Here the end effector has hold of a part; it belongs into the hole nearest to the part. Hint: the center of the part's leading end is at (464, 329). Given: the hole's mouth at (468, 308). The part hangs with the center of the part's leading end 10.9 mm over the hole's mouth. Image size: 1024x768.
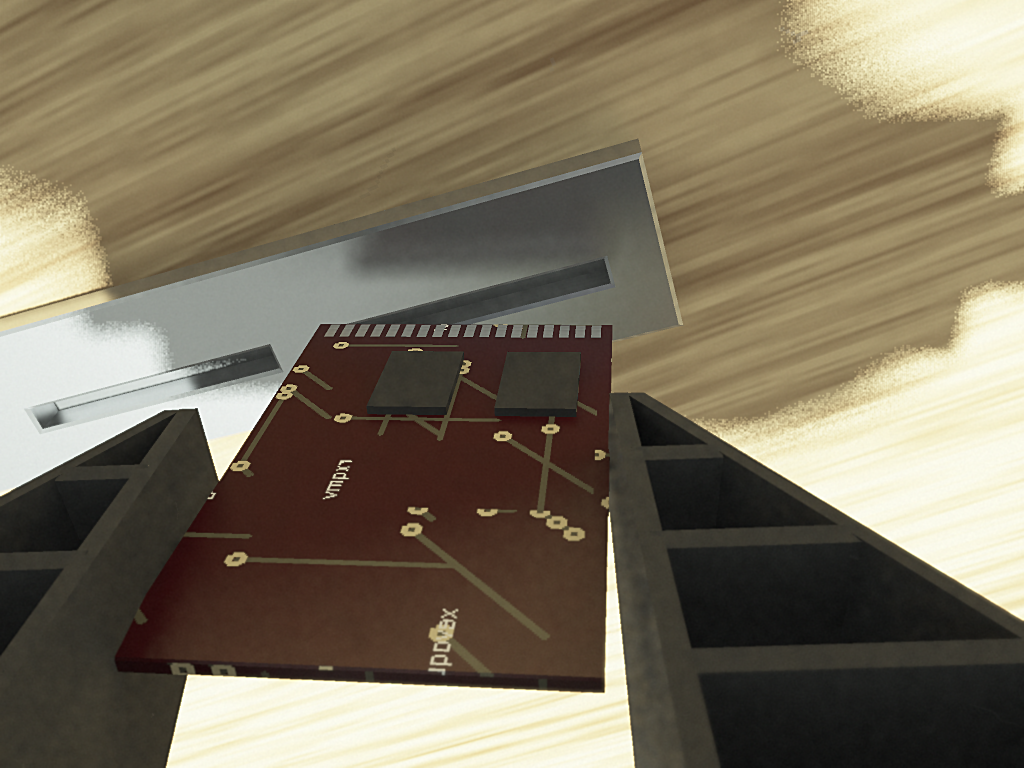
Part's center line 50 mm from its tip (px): (380, 581)
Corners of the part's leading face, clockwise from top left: (321, 323), (611, 324), (611, 335), (323, 334)
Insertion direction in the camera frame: [0.05, -0.49, 0.87]
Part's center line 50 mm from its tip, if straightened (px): (412, 589)
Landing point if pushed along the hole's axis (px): (471, 294)
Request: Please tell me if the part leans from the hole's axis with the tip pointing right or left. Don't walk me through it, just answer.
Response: Right
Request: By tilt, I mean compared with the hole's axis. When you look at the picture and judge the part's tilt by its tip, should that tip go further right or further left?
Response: The tip should go further left.
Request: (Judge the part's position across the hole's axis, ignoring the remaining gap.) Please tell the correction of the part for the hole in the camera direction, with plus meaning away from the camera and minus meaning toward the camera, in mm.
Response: +2.2 mm
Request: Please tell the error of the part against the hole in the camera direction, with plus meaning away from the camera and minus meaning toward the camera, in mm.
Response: -2.2 mm
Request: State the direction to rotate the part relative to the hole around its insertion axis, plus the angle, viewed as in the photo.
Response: counterclockwise, 14°
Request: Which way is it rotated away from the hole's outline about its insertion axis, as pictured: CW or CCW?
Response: CW
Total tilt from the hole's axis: 3 deg
